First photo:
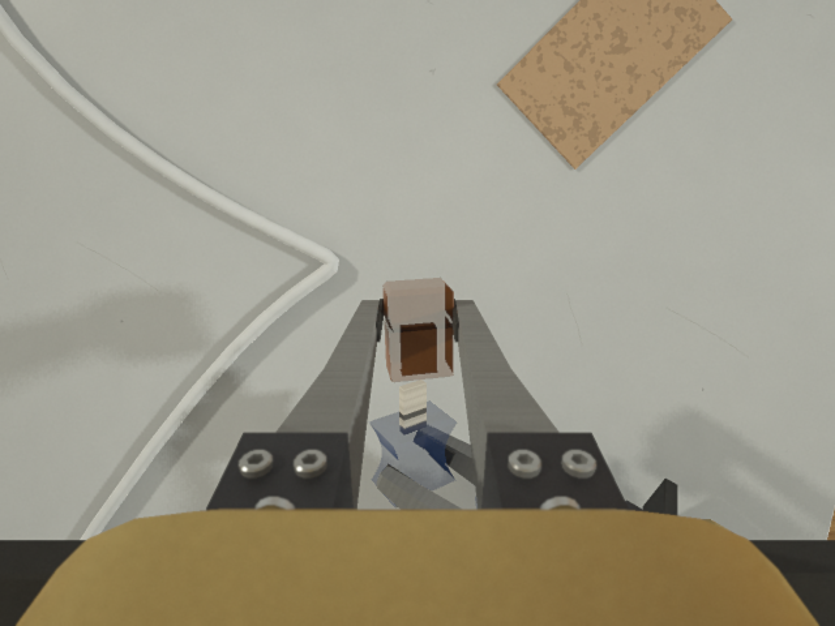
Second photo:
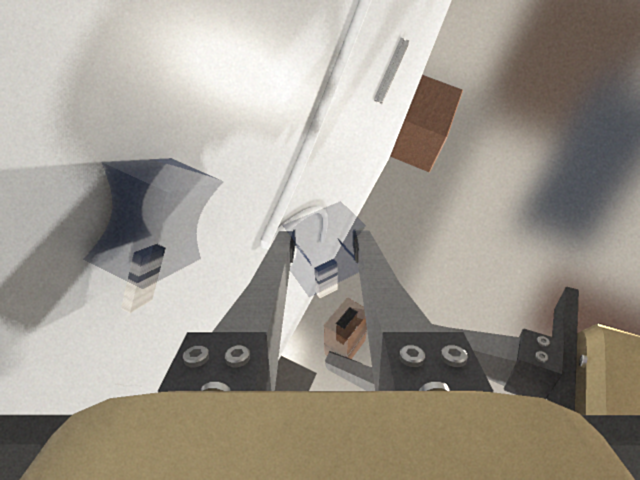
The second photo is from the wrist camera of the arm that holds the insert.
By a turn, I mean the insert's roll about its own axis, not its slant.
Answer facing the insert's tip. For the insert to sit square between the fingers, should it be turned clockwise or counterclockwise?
counterclockwise
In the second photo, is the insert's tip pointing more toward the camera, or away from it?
away
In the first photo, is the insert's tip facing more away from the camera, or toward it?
toward
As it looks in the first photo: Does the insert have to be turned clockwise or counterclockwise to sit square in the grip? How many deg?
counterclockwise, 31 degrees
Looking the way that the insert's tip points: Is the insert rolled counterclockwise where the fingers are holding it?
yes
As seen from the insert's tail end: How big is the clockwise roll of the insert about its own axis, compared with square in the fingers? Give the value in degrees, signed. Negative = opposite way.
-31
